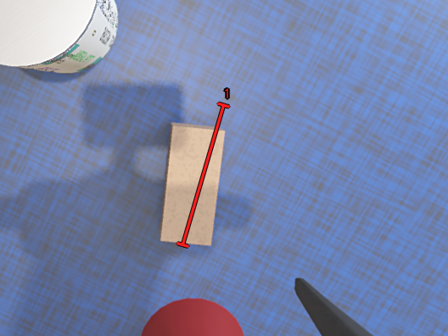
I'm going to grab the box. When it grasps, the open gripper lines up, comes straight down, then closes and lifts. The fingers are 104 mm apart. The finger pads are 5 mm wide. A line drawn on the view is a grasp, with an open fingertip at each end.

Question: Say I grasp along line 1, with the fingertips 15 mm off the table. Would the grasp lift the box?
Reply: Yes.
